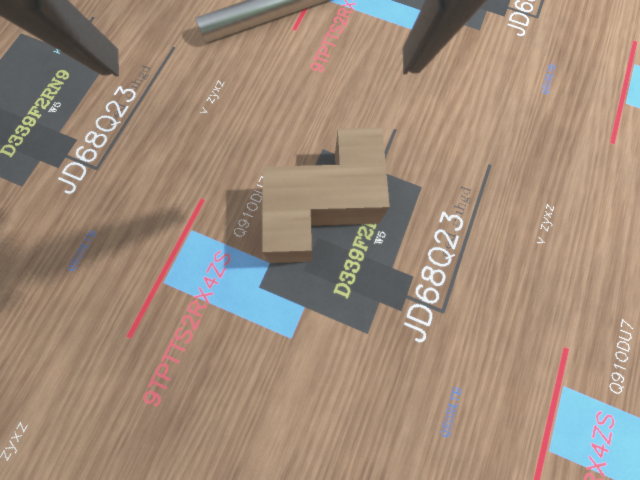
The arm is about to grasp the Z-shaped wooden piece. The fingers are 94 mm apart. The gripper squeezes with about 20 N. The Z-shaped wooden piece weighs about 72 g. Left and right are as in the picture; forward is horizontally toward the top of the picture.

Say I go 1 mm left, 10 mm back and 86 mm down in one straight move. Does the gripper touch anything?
No.
